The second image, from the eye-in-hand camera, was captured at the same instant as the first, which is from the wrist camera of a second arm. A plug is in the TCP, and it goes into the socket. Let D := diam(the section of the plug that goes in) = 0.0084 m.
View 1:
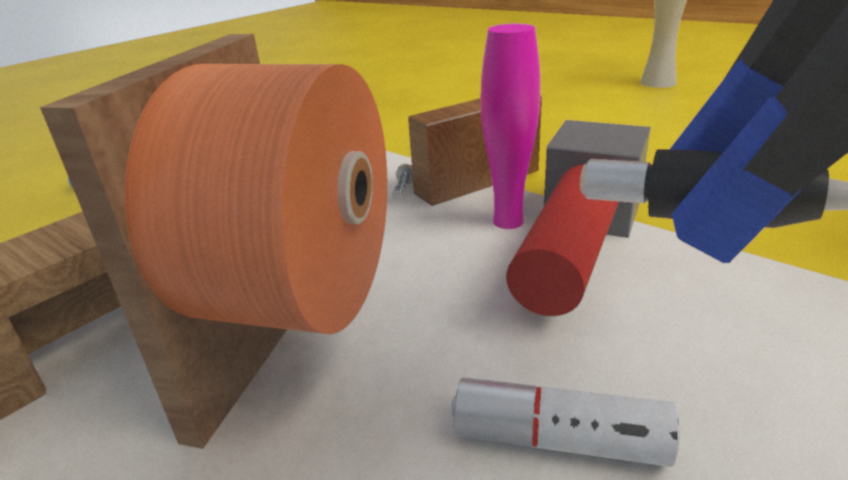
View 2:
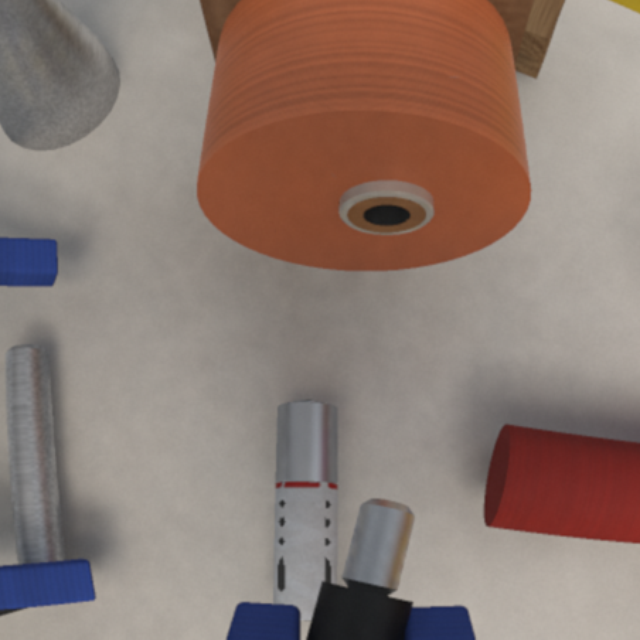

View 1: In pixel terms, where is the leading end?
(583, 178)
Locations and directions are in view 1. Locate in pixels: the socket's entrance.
(361, 188)
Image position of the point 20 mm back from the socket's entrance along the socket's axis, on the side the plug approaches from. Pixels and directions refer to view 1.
(443, 192)
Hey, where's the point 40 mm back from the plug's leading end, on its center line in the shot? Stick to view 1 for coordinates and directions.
(806, 193)
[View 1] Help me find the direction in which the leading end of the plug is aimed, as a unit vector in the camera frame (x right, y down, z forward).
[-0.88, -0.12, 0.46]
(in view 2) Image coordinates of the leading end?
(389, 503)
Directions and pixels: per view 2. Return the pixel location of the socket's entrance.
(386, 215)
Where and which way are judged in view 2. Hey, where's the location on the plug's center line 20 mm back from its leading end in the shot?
(357, 630)
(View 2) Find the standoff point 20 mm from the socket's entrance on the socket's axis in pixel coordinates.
(387, 321)
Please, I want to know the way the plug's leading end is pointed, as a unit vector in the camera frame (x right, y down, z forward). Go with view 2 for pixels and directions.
[0.24, -0.83, 0.51]
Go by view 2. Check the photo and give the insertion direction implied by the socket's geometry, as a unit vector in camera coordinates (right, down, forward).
[0.02, -0.89, 0.45]
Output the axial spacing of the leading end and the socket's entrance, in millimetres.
50.8 mm
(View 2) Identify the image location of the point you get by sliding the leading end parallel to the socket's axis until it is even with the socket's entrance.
(389, 202)
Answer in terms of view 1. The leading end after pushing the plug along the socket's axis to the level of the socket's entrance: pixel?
(359, 168)
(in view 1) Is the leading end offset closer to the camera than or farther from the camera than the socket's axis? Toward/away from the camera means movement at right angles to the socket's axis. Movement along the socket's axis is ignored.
Closer
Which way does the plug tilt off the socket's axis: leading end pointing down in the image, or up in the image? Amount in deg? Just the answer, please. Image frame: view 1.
Up, 1 degree
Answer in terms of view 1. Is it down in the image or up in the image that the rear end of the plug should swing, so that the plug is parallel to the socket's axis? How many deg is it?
Up, 1 degree
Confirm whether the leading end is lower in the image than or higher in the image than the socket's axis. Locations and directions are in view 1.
Higher
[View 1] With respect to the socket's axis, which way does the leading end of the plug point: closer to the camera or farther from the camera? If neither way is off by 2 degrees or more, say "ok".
Farther
